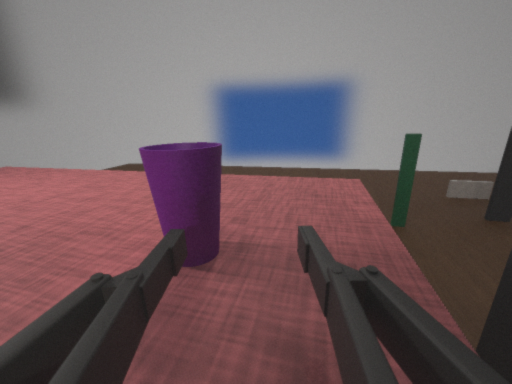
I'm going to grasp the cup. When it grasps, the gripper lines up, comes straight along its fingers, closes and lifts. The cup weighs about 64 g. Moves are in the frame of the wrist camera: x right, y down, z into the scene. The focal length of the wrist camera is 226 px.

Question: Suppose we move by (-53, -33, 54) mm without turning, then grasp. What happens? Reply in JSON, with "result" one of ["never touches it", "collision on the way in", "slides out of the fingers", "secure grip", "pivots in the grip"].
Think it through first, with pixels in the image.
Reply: Open fingertips: (145, 191) and (226, 189)
Their height above the table: 68 mm
Way in: clear.
The fingers overlap it by 22 mm from their tips.
Width at the pads: 58 mm
Once gripped, the pads press on it about 20° from head-on.
Weight: about 64 g
Center of mass: (189, 204)
The pads can hold that.
Answer: {"result": "secure grip"}

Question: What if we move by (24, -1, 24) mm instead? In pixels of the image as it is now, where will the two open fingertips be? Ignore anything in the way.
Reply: (228, 233) and (323, 231)

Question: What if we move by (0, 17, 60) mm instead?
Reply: (206, 246) and (285, 244)

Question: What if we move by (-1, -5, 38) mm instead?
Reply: (199, 225) and (288, 222)

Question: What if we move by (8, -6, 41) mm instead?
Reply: (211, 223) and (297, 221)

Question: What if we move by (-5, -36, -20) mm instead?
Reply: (165, 186) and (294, 182)

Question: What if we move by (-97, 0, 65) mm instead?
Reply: (103, 226) and (180, 224)

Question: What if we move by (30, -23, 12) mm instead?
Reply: (234, 205) and (337, 203)
